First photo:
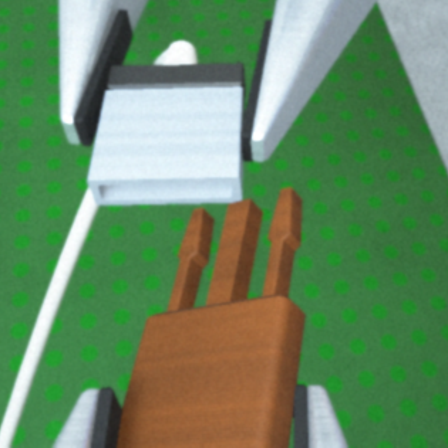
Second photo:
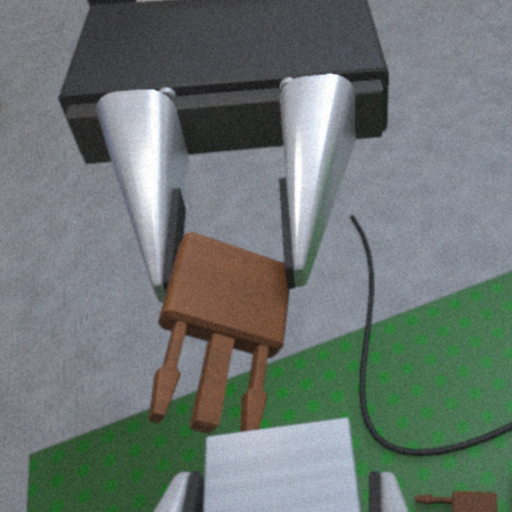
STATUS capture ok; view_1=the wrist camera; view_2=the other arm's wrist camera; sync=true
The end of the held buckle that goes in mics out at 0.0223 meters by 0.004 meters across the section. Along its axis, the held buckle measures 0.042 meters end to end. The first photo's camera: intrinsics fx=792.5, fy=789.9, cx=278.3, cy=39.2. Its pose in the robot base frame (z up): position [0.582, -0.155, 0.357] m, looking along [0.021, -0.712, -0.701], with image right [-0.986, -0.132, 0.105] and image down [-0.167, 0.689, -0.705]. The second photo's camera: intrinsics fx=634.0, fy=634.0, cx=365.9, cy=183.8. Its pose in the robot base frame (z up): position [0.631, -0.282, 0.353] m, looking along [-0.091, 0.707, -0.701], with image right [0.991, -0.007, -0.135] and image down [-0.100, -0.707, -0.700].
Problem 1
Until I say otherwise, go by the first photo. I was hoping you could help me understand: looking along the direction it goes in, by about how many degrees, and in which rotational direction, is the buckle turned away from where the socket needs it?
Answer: 29° counterclockwise
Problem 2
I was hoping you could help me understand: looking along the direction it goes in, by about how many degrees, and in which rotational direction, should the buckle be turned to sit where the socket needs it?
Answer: 29° clockwise
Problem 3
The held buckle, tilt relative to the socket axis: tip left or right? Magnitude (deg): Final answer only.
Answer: Right, 8 degrees
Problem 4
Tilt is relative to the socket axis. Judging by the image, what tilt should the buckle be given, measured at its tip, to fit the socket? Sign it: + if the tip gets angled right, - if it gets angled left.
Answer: -8°
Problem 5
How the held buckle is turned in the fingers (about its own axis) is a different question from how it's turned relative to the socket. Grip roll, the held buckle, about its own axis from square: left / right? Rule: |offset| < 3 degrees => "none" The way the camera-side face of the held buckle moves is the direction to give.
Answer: Left
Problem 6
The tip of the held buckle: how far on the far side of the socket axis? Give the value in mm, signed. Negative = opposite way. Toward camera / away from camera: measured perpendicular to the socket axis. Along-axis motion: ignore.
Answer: -2.2
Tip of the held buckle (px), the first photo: (246, 205)
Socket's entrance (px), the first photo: (165, 191)
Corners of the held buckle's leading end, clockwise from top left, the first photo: (192, 209), (291, 186), (303, 200), (205, 222)
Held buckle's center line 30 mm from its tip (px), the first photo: (210, 382)
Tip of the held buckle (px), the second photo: (203, 429)
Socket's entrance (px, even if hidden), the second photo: (280, 436)
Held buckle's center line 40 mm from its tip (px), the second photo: (236, 260)
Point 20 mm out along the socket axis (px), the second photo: (275, 343)
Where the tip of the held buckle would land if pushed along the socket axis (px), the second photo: (202, 446)
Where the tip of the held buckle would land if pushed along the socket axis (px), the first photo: (247, 188)
